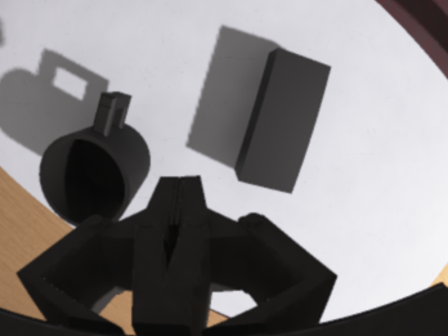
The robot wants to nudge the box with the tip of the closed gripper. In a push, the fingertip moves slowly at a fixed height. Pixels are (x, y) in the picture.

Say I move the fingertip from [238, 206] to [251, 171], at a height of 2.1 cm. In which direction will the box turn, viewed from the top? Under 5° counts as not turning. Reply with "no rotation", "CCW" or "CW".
no rotation
